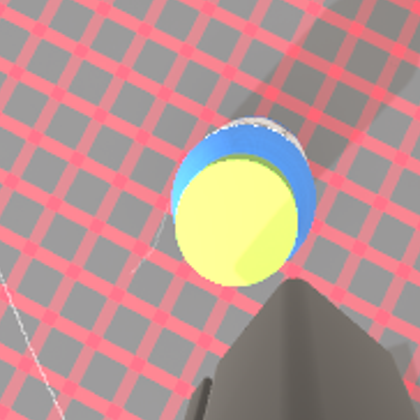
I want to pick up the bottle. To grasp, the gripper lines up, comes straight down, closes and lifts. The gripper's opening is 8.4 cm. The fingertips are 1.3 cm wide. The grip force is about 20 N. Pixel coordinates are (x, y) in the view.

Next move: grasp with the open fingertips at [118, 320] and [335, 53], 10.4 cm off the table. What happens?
It's held firmly, and lifts cleanly.
